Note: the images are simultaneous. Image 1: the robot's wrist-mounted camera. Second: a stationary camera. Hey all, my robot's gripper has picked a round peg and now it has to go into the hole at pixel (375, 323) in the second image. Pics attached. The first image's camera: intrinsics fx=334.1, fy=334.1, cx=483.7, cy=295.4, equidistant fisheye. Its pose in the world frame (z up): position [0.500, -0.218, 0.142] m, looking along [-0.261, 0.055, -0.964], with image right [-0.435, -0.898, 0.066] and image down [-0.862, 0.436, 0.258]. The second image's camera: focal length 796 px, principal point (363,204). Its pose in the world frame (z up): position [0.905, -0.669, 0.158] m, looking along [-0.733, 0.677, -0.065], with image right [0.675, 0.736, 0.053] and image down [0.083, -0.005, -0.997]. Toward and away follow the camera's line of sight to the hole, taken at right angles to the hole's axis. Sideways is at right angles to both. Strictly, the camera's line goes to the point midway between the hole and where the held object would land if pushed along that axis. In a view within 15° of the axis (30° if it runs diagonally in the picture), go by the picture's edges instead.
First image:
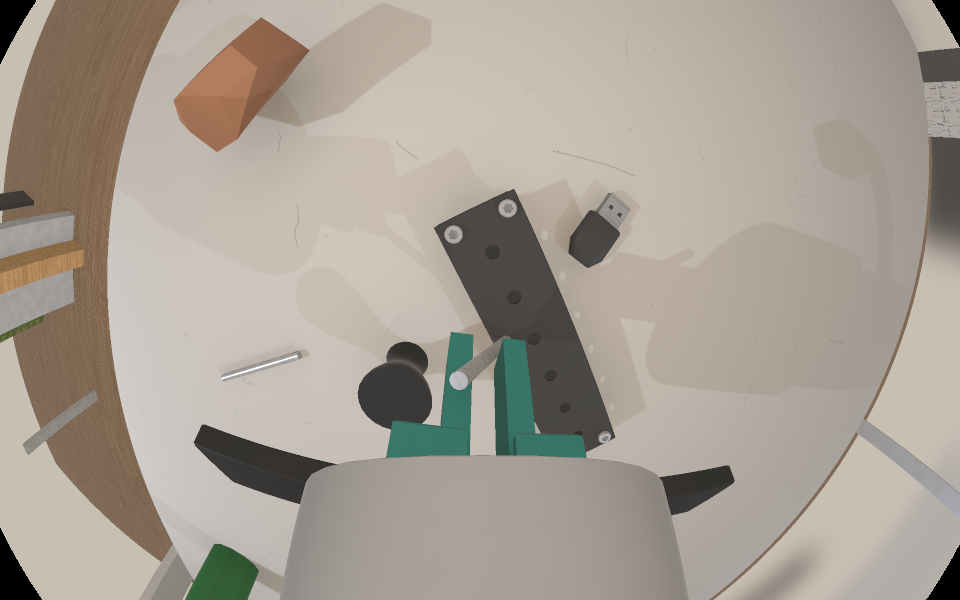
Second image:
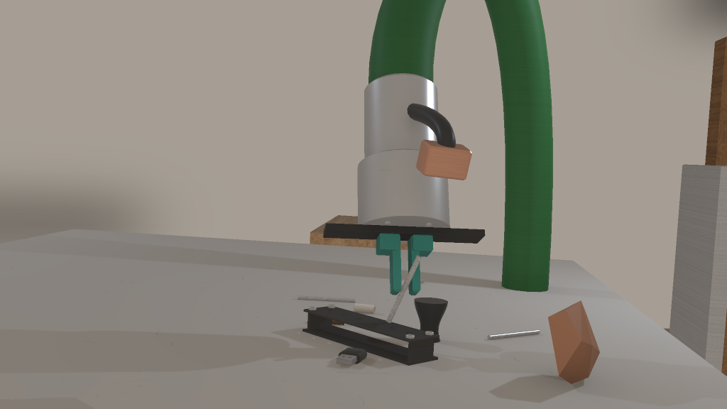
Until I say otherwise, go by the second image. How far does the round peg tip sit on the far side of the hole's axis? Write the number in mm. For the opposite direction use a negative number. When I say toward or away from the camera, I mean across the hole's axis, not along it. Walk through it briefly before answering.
The second image: tip at (388,321), hole at (375,323)
The first image: tip at (506,340), hole at (534,339)
Let g be the gap along the axis, d the offset away from the second image's camera, and s the offset to the right in the second image
s ≈ 10.9 mm
In the second image it looks 1.7 mm out along the axis: 0.98 g + 0.21 d = 1.7
In the first image it looks -10.1 mm across the axis (right is positive): -0.74 d - 0.67 s = -10.1
Solving: g = 0.9 mm, d = 3.8 mm
=> 3.8

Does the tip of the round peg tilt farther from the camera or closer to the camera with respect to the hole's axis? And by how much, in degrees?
8 deg farther

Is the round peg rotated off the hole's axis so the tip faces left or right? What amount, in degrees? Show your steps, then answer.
Tip at (388,321)
50 mm back along its center line: (413,268)
If it were straight, that would be at (391,261)
The difference has a component of 22.0 px right
At about 1.23 px/mm, that's 22.0 / 1.23 = 17.9 mm
Its rear end leans asin(17.9 / 50) = 21° that way, so its tip points left
=> 21 deg left
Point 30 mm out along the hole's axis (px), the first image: (552,374)
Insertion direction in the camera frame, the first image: [-0.07, -0.26, 0.96]
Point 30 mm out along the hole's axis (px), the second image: (377,286)
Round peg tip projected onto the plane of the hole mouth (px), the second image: (388,322)
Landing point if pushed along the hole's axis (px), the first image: (505,340)
